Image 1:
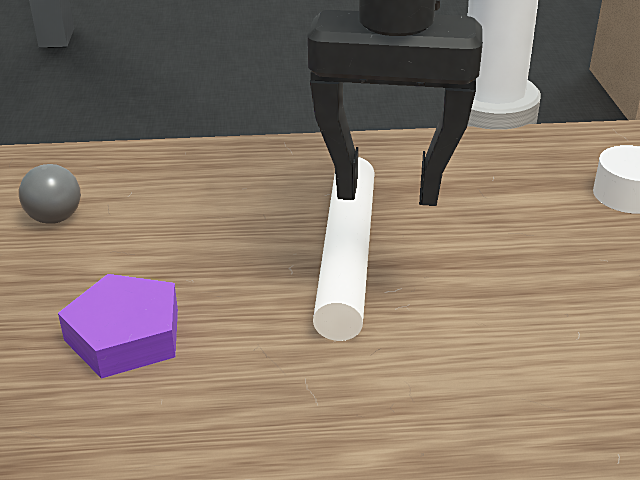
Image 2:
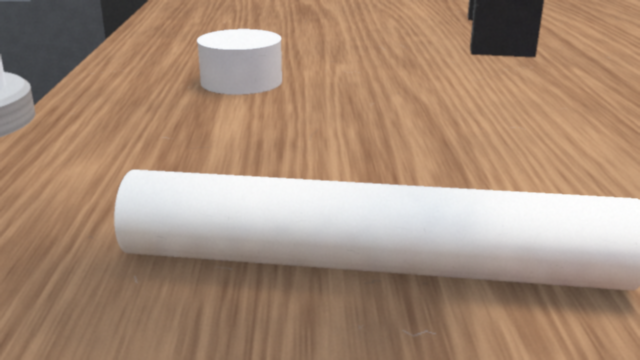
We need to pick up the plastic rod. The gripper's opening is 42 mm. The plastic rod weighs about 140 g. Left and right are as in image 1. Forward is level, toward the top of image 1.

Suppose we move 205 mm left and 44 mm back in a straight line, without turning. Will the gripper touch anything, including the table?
No
